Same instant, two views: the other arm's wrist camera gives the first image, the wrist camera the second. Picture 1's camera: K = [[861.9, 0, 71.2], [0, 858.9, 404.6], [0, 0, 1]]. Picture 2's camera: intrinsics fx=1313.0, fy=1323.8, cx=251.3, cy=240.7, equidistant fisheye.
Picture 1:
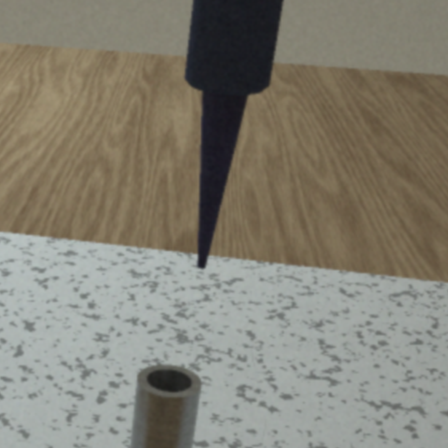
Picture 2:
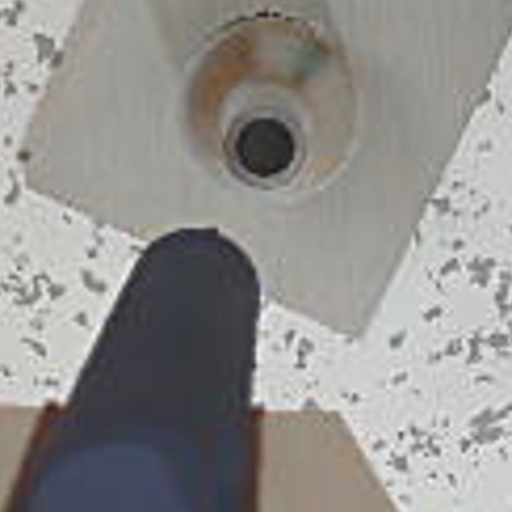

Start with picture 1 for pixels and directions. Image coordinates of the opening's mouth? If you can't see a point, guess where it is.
(169, 380)
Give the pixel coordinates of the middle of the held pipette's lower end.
(201, 267)
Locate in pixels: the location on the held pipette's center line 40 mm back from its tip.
(230, 51)
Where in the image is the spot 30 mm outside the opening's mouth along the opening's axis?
(187, 238)
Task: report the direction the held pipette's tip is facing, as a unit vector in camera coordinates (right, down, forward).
[-0.05, 0.84, 0.53]
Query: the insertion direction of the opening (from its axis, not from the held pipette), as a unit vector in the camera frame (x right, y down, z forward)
[-0.05, 0.84, 0.53]
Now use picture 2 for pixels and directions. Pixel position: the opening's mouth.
(265, 147)
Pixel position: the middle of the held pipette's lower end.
(211, 231)
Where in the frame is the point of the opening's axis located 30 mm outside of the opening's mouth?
(261, 178)
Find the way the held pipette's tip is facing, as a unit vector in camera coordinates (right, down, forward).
[0.03, -0.20, 0.98]
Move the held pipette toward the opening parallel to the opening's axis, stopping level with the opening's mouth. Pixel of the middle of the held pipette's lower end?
(219, 205)
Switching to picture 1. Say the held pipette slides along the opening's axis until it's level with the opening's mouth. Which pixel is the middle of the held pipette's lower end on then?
(189, 356)
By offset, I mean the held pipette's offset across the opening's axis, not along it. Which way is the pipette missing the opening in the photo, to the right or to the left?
It's missing it to the right.
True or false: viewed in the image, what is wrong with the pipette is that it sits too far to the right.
True
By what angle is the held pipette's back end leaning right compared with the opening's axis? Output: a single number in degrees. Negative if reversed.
0
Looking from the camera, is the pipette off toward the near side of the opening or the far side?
Far side
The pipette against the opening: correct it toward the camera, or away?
toward the camera
